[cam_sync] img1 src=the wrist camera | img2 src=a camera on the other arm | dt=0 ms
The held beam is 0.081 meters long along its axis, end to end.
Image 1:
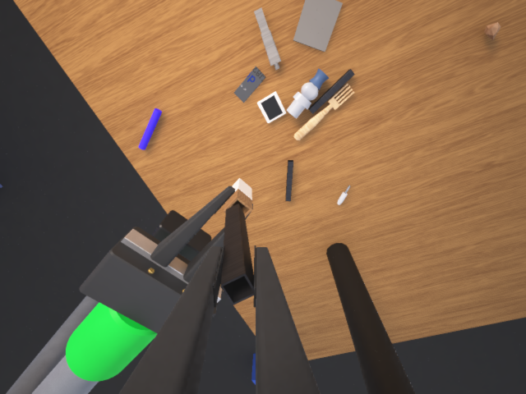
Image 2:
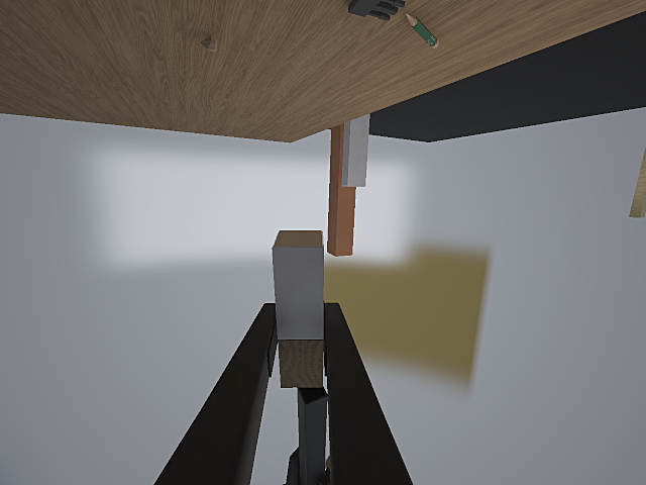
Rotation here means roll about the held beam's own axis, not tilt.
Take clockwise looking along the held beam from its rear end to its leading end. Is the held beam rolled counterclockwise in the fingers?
yes
